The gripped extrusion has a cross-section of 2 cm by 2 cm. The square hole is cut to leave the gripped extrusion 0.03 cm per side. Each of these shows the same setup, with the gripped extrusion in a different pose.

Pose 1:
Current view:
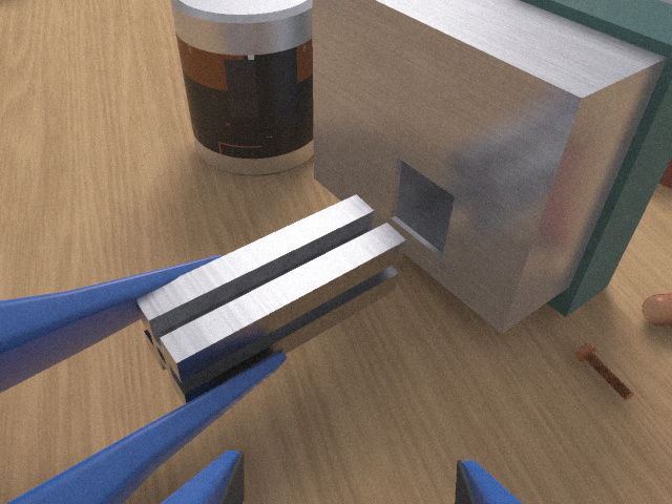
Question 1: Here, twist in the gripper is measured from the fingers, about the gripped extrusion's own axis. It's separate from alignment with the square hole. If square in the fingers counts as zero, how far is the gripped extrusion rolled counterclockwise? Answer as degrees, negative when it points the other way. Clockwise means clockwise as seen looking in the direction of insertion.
20.7

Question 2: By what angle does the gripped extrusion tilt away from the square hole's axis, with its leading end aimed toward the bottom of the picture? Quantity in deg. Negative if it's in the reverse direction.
-0.1
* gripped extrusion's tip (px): (375, 243)

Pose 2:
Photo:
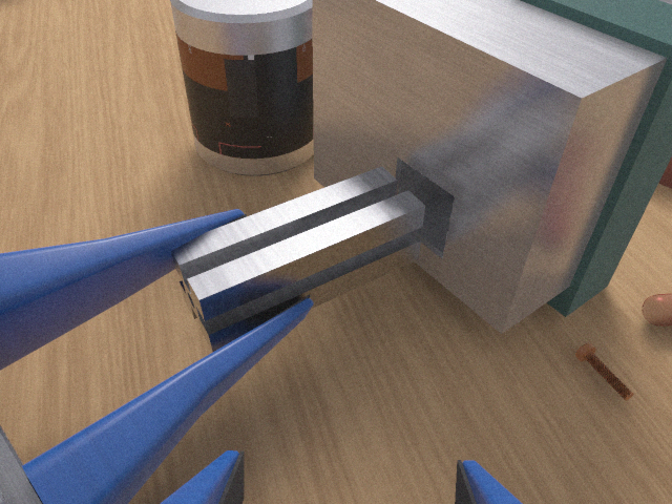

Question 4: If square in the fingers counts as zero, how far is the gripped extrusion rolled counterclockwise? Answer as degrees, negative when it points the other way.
22.9

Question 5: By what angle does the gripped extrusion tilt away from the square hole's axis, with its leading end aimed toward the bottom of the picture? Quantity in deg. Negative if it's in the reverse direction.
3.6
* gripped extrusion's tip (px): (400, 213)

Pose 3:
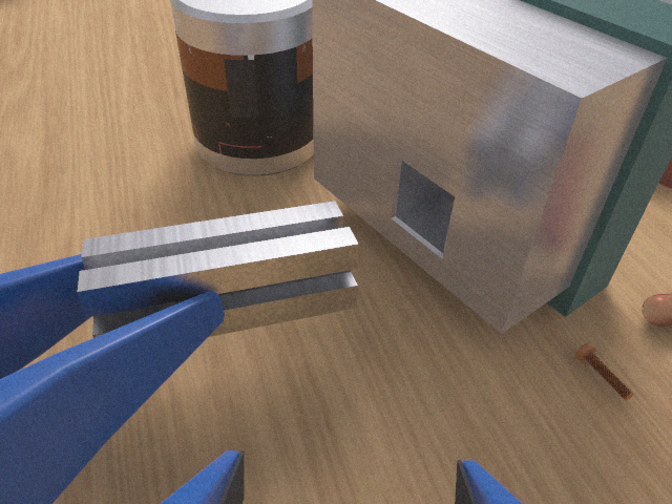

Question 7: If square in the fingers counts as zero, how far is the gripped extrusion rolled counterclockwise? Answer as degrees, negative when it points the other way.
-3.2

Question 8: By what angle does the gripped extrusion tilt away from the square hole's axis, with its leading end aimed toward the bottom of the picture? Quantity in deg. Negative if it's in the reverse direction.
16.7
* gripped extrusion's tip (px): (345, 253)

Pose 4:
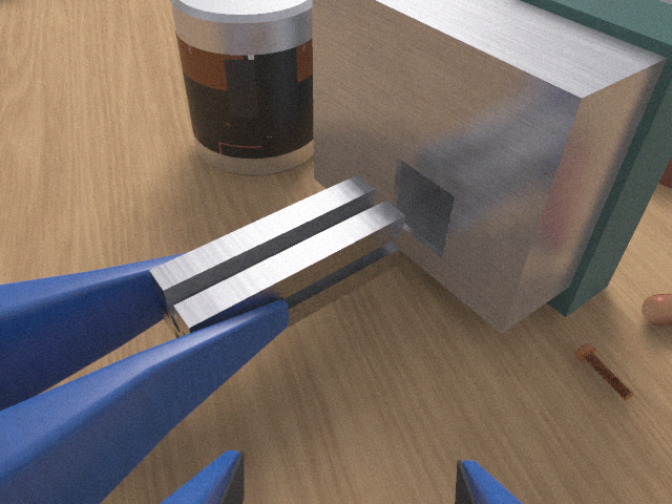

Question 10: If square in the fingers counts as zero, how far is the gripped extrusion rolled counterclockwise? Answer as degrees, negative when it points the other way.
-3.8

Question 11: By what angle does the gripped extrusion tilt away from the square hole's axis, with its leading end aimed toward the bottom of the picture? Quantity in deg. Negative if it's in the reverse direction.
-0.5
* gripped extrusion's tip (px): (377, 221)

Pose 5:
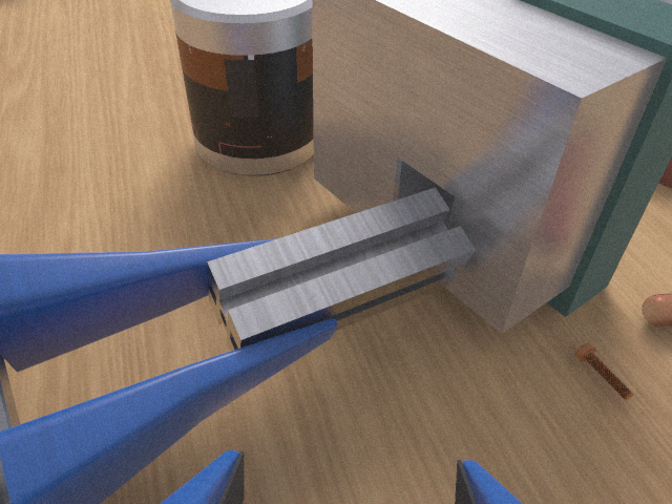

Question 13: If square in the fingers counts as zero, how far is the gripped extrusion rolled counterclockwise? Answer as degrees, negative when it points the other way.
0.0

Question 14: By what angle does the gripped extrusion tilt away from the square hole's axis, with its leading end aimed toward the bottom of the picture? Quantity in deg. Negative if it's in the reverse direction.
7.3
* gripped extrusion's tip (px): (442, 237)
